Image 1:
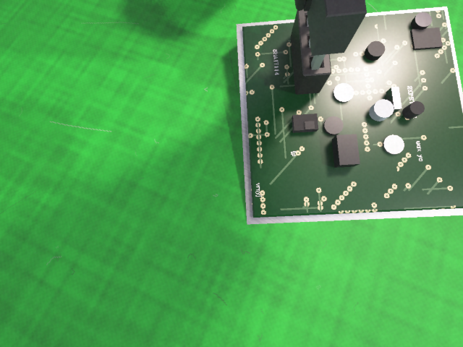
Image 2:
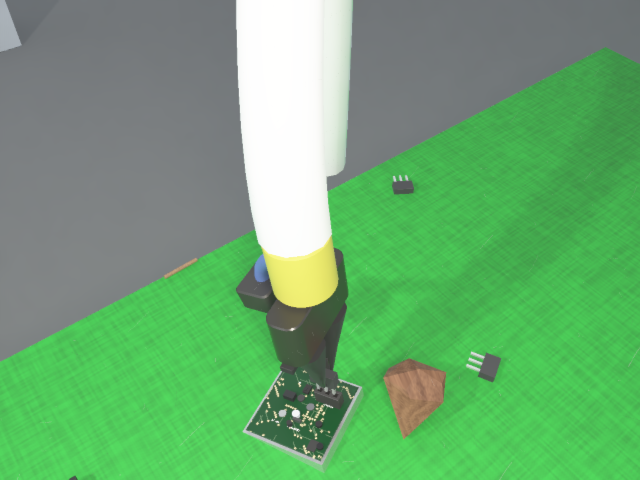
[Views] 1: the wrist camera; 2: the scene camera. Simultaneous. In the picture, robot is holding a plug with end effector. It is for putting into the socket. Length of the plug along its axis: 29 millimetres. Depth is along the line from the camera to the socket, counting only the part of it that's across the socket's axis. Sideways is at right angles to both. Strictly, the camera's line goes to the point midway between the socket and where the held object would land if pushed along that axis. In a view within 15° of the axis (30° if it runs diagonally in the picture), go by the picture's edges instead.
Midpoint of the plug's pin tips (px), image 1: (312, 44)
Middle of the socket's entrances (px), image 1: (314, 39)
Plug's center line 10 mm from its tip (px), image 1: (319, 24)
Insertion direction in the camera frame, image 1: [0.06, 0.14, 0.99]
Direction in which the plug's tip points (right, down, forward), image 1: [0.08, 0.14, 0.99]
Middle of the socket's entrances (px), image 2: (327, 392)
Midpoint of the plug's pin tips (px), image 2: (326, 390)
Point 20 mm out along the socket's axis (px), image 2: (325, 379)
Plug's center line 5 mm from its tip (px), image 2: (325, 387)
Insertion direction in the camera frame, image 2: [0.14, 0.73, 0.68]
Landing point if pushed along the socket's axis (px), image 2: (326, 390)
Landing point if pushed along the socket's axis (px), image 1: (312, 44)
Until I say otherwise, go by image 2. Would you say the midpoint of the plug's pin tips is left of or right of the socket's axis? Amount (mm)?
Left, 1.0 mm
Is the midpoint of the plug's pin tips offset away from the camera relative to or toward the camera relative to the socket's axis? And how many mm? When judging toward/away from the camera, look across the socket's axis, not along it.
Away, 1.7 mm
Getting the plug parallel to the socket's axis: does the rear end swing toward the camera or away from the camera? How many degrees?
Toward, 1°
